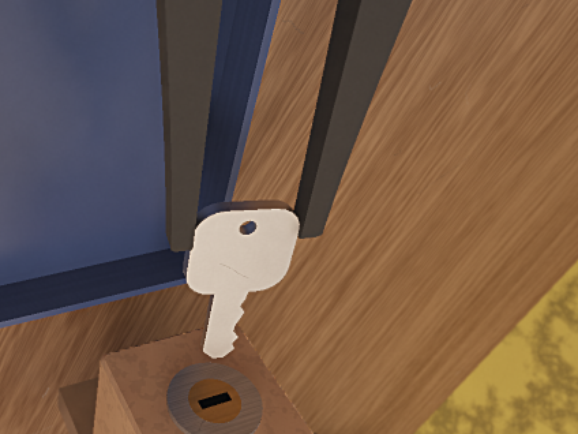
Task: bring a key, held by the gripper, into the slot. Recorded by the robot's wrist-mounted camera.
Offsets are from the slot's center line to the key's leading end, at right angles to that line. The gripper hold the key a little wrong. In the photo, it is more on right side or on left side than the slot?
Left side
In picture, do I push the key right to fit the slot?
Yes
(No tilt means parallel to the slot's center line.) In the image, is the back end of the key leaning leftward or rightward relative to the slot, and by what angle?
Leftward, 2°
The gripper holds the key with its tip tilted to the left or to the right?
The tip is tilted to the right.
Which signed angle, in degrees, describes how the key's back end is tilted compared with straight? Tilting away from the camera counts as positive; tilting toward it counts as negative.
+2°
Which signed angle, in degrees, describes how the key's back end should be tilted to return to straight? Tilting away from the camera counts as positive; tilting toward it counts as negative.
-2°
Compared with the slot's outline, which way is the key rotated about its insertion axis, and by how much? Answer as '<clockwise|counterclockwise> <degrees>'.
clockwise 13
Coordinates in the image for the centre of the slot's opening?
(214, 400)
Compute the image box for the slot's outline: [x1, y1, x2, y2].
[197, 391, 232, 409]
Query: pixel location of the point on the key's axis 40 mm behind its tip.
(243, 234)
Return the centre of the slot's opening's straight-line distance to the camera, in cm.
20.9 cm
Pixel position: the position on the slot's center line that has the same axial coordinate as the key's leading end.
(227, 356)
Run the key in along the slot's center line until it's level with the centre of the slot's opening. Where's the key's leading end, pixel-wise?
(204, 398)
